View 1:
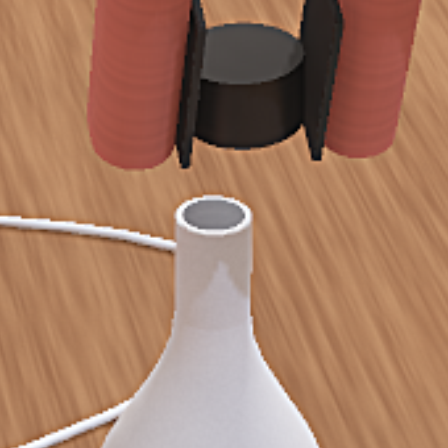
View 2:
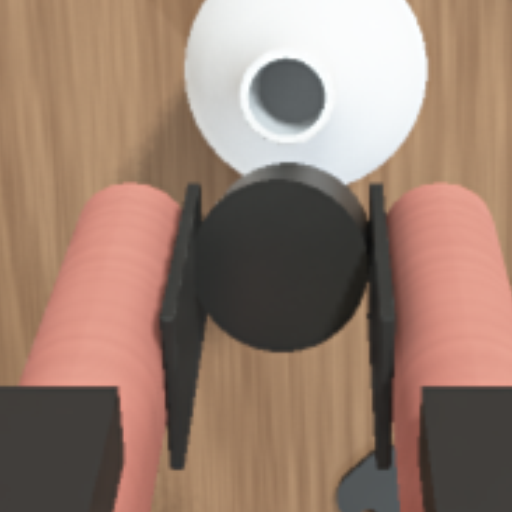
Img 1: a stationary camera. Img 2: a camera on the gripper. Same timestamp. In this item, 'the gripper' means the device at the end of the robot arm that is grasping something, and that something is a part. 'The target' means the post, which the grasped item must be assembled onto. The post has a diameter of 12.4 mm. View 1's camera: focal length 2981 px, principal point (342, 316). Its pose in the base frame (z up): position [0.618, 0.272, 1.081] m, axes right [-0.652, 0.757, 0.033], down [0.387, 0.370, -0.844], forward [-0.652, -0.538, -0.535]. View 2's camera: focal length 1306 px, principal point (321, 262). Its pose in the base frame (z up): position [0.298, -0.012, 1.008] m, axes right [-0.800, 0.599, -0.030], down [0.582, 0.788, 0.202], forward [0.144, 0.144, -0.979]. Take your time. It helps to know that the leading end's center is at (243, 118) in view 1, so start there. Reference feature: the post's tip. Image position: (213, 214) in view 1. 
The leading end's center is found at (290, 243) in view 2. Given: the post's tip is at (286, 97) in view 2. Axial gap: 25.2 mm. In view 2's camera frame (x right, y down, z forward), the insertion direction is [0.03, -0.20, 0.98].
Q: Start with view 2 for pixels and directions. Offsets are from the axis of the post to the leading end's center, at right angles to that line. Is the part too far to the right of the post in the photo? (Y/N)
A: Y
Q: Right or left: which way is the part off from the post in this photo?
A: It's off to the right.
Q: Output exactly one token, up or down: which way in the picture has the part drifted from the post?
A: down
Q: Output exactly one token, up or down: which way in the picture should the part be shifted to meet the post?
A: up
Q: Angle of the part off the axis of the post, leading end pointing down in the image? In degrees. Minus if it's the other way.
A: -2
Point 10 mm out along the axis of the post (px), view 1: (214, 160)
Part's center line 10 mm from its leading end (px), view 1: (242, 61)
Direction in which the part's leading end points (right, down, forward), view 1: [0.00, 0.82, 0.57]
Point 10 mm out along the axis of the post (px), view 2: (282, 103)
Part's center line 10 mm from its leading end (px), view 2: (280, 264)
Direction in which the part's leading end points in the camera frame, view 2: [0.07, -0.23, 0.97]
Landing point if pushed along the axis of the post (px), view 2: (300, 207)
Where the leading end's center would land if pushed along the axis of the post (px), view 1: (241, 260)
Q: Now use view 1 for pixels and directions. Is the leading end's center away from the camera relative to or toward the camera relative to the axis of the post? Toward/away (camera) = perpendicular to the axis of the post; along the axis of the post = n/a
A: Toward
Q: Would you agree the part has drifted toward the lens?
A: Yes
